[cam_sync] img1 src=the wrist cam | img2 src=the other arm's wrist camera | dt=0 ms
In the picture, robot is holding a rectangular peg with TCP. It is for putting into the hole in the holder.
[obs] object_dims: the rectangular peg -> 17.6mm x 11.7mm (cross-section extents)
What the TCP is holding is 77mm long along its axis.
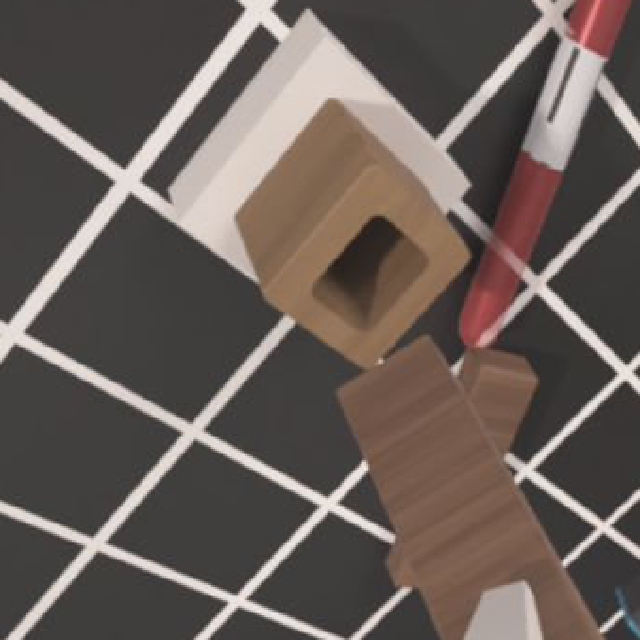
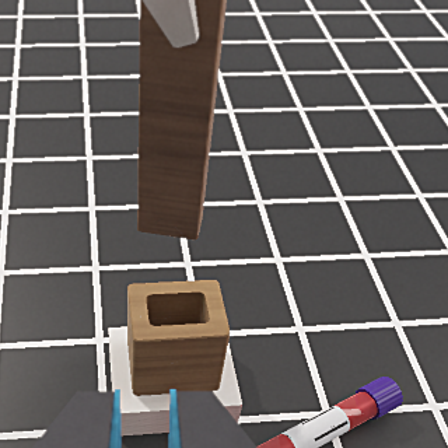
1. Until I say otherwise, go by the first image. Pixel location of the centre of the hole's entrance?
(371, 276)
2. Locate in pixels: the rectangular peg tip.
(398, 385)
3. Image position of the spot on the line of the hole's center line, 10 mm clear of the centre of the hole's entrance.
(385, 303)
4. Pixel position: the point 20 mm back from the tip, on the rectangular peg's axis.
(434, 457)
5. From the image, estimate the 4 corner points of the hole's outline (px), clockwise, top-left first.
(377, 209), (434, 260), (365, 336), (306, 292)
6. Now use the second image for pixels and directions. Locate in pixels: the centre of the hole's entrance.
(177, 308)
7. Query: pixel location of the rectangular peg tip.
(170, 224)
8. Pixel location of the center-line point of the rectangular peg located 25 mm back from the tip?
(174, 151)
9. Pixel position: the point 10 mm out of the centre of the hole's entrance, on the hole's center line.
(179, 287)
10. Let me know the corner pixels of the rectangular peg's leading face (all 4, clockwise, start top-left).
(146, 210), (199, 217), (194, 240), (140, 231)
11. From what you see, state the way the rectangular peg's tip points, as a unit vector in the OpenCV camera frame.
[-0.03, 0.64, 0.77]
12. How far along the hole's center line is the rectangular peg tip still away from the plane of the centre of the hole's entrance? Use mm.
34.2 mm
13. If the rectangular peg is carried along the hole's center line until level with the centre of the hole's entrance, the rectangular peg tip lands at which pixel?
(165, 303)
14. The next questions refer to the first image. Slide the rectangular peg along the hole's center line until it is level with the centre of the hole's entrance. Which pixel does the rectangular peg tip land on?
(347, 283)
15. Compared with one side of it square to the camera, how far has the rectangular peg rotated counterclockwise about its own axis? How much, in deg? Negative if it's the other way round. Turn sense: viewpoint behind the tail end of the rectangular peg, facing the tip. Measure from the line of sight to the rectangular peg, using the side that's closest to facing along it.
9
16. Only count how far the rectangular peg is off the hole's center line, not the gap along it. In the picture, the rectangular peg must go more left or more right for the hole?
More right
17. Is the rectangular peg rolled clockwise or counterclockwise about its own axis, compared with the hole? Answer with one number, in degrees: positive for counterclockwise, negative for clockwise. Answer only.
-17
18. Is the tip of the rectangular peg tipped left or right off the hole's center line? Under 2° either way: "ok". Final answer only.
ok
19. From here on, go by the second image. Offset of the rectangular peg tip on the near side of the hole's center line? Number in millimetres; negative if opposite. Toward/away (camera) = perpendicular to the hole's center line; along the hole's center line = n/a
-1.7
